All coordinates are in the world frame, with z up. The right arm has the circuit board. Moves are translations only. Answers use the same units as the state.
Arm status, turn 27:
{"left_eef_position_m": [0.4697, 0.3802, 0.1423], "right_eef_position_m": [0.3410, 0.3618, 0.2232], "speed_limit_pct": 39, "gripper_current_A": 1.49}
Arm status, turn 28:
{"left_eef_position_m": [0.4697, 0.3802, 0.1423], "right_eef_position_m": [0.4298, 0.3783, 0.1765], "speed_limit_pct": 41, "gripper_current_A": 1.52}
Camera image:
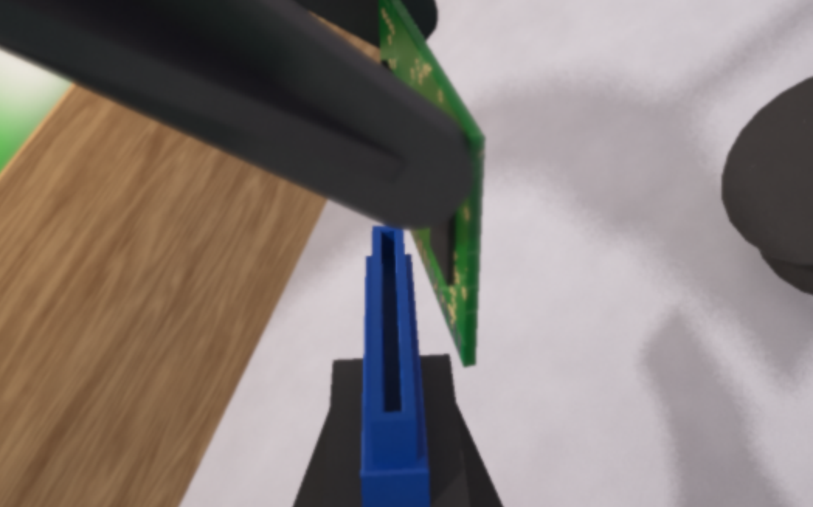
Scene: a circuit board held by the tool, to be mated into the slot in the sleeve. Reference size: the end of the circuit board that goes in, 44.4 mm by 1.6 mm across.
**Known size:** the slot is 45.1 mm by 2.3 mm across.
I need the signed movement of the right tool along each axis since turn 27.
[0.0888, 0.0165, -0.0467]
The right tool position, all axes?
[0.4298, 0.3783, 0.1765]
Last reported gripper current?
1.52 A
